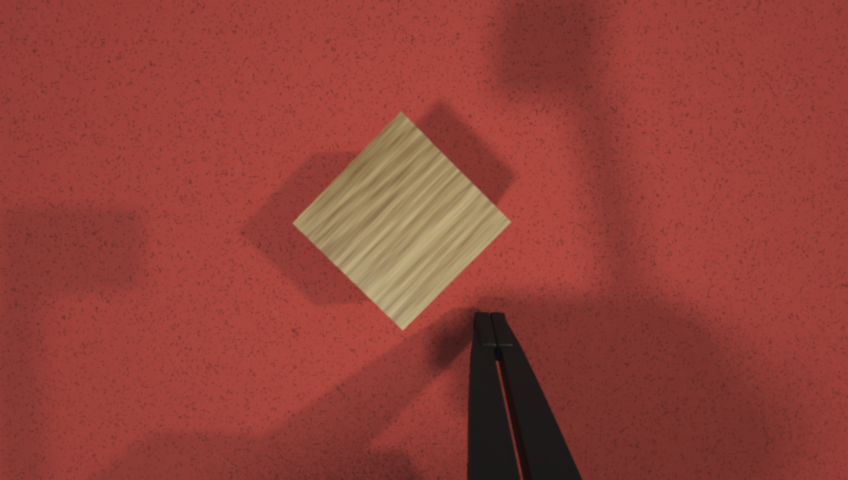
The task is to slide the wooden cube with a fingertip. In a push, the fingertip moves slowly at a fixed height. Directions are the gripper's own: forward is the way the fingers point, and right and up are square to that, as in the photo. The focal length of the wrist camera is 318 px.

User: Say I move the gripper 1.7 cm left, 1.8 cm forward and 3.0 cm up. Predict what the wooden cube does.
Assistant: It slides, and turns counterclockwise by about 15° (seen from above).

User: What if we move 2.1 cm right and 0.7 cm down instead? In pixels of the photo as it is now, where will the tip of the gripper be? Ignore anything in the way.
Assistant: [533, 331]

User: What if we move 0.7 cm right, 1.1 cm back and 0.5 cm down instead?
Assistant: [508, 348]
